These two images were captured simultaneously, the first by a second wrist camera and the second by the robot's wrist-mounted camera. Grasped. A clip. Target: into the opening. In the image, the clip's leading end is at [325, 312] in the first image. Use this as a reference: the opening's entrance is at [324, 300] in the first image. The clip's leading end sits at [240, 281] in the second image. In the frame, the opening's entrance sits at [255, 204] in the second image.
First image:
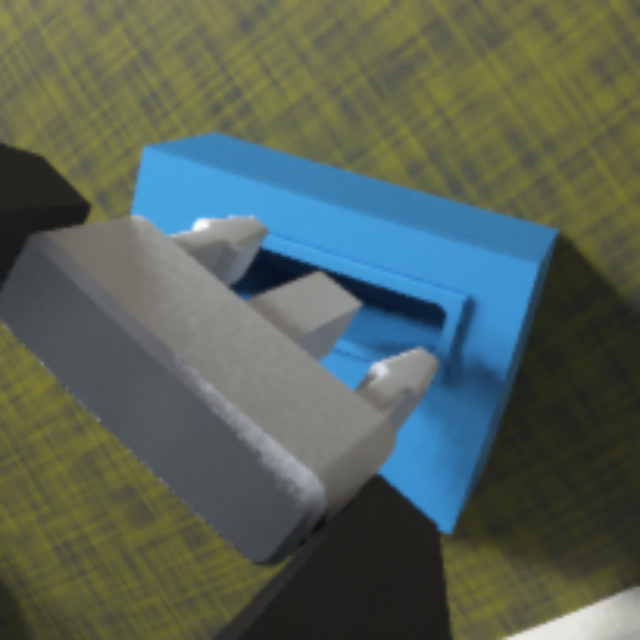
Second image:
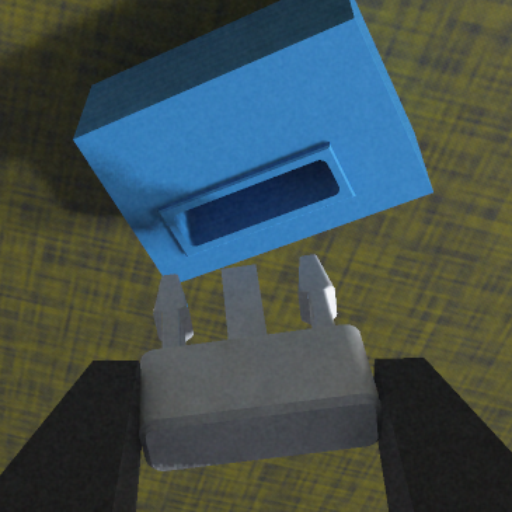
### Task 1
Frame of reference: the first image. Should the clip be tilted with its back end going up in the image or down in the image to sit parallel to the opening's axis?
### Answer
down
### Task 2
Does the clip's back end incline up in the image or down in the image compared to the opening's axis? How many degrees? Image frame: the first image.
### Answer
up, 2°
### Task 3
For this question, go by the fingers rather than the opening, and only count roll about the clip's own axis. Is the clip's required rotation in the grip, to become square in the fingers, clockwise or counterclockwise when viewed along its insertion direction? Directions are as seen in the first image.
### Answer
Clockwise
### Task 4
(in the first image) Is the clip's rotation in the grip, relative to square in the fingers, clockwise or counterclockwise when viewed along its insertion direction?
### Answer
Counterclockwise
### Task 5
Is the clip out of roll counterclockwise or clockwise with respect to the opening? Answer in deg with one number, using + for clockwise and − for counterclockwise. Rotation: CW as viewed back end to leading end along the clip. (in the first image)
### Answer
18
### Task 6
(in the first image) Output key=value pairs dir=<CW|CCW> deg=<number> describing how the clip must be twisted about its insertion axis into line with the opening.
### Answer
dir=CCW deg=18
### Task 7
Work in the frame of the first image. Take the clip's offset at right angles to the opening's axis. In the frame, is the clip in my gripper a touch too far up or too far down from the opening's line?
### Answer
up
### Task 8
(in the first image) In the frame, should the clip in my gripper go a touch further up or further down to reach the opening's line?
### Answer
down
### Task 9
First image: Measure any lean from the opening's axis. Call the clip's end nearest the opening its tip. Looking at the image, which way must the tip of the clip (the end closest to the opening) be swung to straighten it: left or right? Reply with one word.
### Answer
left
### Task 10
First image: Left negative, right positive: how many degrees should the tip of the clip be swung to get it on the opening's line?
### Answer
-5°
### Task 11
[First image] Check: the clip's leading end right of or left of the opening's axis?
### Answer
right
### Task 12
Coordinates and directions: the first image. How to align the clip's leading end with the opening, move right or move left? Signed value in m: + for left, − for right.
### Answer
0.006
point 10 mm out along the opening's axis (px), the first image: [296, 320]
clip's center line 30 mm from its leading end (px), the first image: [180, 381]
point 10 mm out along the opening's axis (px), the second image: [255, 235]
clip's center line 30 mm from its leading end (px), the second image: [257, 404]
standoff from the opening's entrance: 0.016 m
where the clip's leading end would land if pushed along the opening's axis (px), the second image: [241, 230]
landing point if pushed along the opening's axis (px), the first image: [367, 281]
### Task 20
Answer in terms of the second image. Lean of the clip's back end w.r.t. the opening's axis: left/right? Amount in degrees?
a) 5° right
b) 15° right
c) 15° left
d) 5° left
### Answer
a
